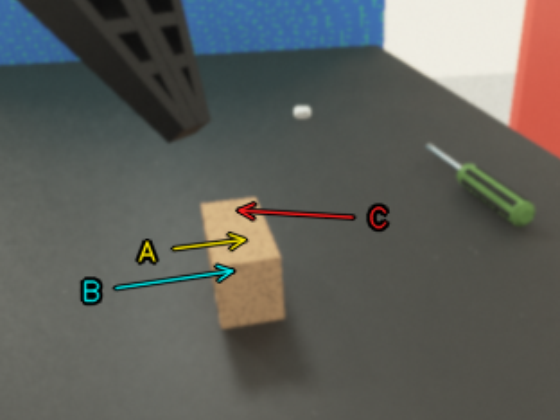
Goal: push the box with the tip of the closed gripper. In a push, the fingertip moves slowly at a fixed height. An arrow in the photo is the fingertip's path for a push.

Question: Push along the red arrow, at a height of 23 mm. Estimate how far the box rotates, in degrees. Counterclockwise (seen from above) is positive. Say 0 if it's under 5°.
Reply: 23
